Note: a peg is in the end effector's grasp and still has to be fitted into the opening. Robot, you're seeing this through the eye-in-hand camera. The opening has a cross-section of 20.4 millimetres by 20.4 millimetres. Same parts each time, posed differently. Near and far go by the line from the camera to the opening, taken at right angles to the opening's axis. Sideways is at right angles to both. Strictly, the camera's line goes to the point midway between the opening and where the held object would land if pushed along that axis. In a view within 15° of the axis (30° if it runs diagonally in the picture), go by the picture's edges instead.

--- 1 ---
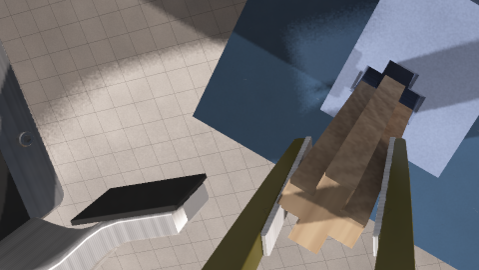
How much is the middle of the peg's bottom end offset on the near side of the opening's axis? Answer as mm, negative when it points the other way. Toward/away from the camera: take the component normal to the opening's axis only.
0
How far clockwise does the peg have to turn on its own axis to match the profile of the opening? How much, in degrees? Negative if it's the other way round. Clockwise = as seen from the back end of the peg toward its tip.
0
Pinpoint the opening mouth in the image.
[387, 94]

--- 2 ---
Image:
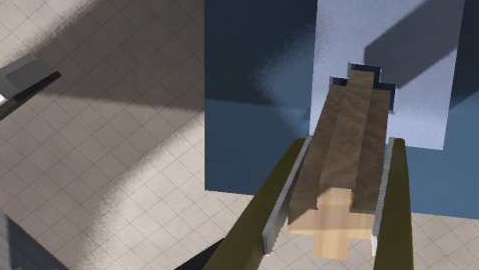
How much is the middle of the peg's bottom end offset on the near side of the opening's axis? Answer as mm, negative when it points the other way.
4
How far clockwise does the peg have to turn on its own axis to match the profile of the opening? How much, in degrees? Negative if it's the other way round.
-1
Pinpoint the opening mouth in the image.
[362, 95]

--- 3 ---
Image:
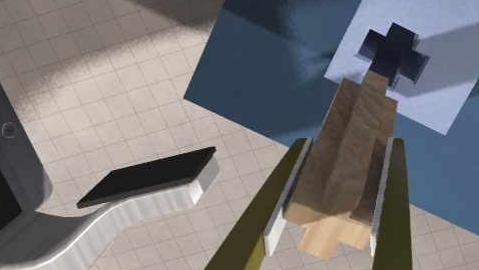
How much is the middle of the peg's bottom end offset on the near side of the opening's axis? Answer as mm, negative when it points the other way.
-11
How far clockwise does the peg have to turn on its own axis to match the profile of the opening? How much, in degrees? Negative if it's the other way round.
2
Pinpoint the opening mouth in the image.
[391, 56]

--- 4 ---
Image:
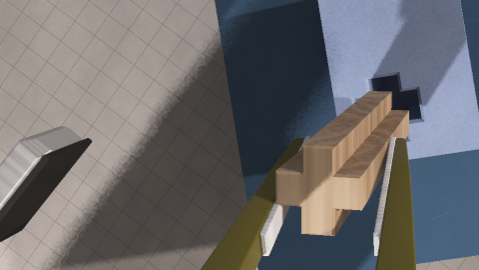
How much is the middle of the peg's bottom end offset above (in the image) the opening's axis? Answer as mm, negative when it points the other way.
-2
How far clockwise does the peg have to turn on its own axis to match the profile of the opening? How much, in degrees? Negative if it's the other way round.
-10
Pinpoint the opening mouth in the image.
[387, 109]

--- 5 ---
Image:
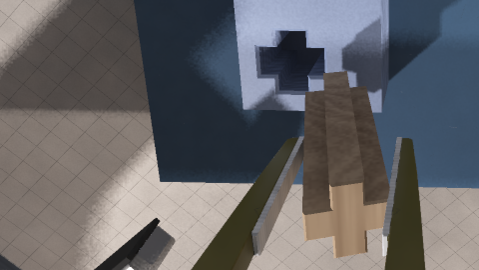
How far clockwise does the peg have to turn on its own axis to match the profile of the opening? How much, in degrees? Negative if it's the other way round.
1
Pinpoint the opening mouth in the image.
[291, 62]

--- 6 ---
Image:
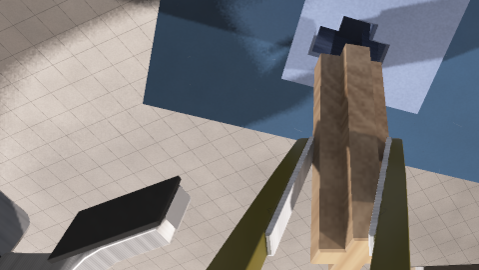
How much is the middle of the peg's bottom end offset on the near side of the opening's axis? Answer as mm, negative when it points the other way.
-1
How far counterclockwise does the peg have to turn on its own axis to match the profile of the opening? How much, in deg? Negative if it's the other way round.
1
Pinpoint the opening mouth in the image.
[348, 49]

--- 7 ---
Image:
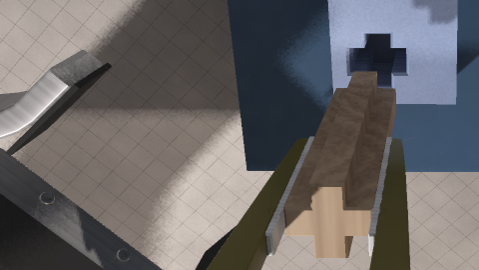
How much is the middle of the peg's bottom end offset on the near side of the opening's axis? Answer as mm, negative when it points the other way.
0
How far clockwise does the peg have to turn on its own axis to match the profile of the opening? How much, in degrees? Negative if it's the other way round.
0
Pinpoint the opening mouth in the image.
[377, 61]
